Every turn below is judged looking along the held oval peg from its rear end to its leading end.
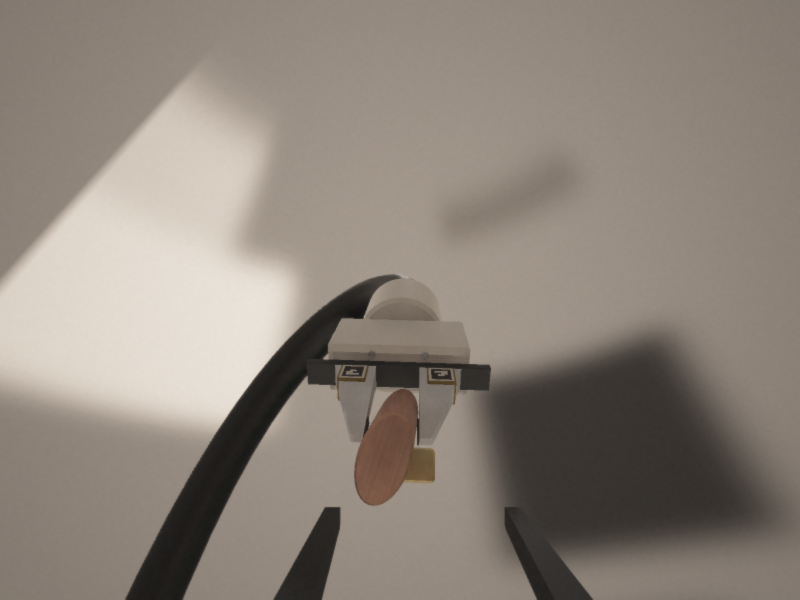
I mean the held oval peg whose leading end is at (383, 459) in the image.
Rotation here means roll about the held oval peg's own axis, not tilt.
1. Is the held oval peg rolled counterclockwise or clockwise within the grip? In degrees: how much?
17° counterclockwise
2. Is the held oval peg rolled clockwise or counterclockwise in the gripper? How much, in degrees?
17° counterclockwise
